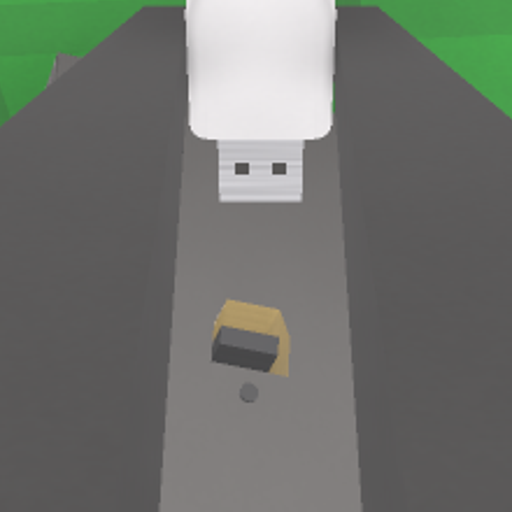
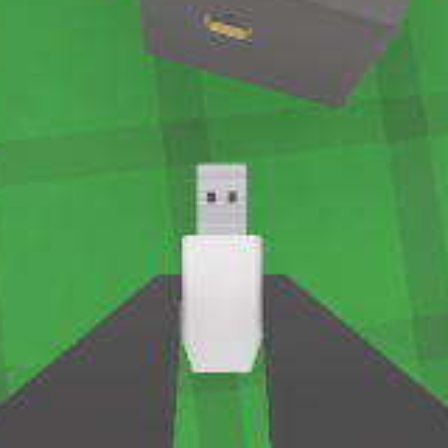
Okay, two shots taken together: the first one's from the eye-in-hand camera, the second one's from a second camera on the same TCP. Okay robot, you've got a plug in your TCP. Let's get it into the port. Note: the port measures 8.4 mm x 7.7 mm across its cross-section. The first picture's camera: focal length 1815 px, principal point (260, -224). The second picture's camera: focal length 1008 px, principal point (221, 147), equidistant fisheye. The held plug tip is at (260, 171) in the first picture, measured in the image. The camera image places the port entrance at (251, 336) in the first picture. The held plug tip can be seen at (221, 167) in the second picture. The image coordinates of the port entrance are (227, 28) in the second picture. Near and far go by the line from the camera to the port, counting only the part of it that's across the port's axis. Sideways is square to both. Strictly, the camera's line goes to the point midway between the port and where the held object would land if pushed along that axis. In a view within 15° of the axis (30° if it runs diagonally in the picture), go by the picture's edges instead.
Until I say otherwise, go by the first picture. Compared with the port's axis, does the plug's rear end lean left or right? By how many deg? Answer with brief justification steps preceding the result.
Tip at (260, 171)
20 mm back along its center line: (260, 42)
If it were straight, that would be at (320, 47)
The difference has a component of 55.4 px left
At about 10.94 px/mm, that's 55.4 / 10.94 = 5.1 mm
Its rear end leans asin(5.1 / 20) = 15° that way, so its tip points right
Final answer: 15° left
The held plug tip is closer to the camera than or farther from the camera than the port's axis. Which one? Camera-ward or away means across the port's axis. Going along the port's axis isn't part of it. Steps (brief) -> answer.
The first picture: tip at (260, 171), port at (251, 336)
The second picture: tip at (221, 167), port at (227, 28)
Let g be the gap along the axis, d the offset away from the first picture's camera, and s the offset to the right in the first picture
s ≈ -6.8 mm
In the first picture it looks 14.0 mm out along the axis: 0.56 g + 0.83 d + 0.03 s = 14.0
In the second picture it looks 22.7 mm out along the axis: 0.95 g + 0.28 d - 0.09 s = 22.7
Solving: g = 22.7 mm, d = 1.8 mm
Final answer: Farther
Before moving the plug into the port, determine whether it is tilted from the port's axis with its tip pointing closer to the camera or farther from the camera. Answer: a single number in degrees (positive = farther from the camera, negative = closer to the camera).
6
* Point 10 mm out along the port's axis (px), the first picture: (278, 286)
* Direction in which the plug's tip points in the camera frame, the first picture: [0.00, 0.74, 0.68]
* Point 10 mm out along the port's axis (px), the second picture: (210, 82)
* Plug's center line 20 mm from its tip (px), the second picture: (221, 286)
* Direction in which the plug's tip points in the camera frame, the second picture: [0.00, -0.98, 0.20]
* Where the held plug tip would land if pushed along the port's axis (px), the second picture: (257, 44)
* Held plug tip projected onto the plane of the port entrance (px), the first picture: (202, 291)
